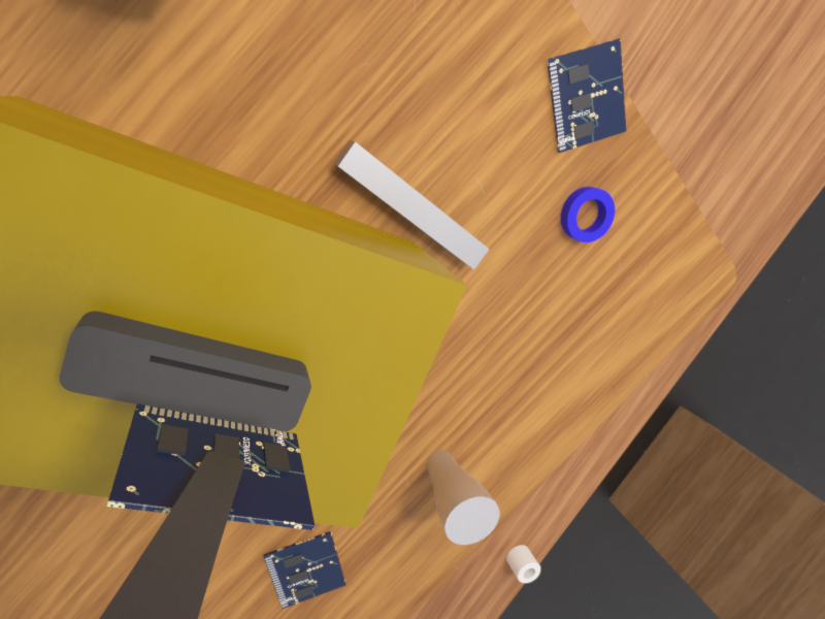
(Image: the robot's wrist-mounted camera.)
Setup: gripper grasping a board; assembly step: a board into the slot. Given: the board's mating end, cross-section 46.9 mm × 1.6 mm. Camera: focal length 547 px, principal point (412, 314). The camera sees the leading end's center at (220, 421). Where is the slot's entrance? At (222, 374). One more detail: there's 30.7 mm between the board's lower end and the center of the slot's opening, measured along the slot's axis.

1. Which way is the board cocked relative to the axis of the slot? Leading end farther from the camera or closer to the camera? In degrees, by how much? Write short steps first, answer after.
Leading end at (220, 421)
10 mm back along its center line: (220, 440)
If it were straight, that would be at (220, 440)
The difference has a component of 0.1 px closer to the camera
At about 3.02 px/mm, that's 0.1 / 3.02 = 0.0 mm
Its tail end leans asin(0.0 / 10) = 0° that way
Answer: 0 degrees
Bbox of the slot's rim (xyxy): [148, 355, 289, 391]
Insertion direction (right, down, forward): [-0.30, -0.36, 0.89]
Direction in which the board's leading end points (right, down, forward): [-0.30, -0.35, 0.89]
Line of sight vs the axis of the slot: 27 degrees
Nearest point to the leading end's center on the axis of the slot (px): (221, 420)
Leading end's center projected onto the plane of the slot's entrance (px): (221, 374)
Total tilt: 0 degrees
